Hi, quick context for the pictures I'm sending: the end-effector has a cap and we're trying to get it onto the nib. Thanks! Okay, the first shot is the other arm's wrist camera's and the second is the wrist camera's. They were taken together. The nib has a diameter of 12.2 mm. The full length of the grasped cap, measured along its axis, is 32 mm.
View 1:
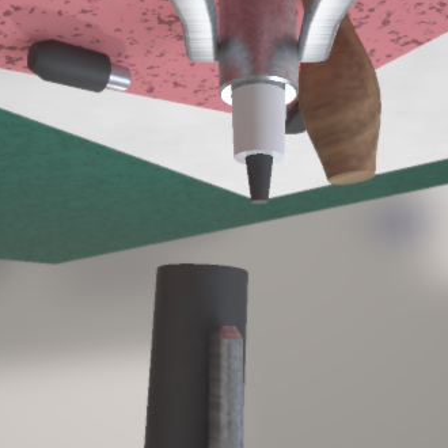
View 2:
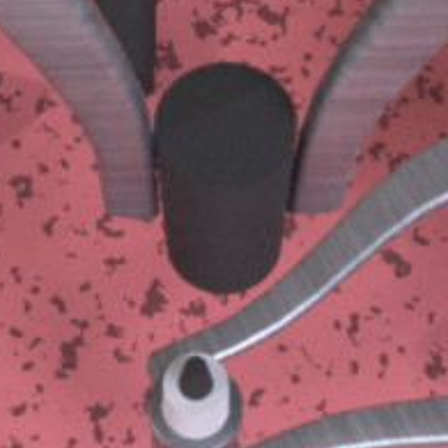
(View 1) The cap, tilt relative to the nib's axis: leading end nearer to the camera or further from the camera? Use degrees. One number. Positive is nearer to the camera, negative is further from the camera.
0
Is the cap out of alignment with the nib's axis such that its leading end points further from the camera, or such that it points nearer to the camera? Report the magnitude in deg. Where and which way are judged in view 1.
0 degrees
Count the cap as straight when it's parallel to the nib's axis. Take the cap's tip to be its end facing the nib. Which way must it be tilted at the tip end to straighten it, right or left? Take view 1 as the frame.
left
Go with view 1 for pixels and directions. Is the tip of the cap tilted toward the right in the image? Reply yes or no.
yes
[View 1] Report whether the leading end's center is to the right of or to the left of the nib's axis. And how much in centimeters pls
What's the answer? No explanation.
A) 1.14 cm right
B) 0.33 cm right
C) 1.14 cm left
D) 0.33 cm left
C
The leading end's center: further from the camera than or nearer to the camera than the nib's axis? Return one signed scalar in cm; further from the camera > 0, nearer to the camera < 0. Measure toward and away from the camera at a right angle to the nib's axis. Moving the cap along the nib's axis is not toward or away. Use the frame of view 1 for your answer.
-0.99
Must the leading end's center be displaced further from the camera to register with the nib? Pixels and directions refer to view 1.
Yes
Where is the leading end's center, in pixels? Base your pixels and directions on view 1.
(202, 269)
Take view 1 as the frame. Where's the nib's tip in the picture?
(259, 201)
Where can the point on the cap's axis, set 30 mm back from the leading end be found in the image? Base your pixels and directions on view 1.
(193, 439)
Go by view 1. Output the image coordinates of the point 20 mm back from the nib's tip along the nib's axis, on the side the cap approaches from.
(260, 297)
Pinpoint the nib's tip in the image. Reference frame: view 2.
(195, 366)
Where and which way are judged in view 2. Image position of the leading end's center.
(223, 242)
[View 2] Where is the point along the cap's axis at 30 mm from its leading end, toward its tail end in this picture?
(225, 131)
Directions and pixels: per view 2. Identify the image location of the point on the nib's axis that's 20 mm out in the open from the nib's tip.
(196, 323)
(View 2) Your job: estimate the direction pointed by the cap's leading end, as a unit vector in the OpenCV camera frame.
[0.02, 0.31, 0.95]
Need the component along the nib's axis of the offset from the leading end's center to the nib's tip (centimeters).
1.55 cm
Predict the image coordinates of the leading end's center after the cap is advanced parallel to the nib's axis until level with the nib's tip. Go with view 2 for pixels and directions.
(221, 282)
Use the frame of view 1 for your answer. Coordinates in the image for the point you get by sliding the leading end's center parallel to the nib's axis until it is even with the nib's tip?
(203, 190)
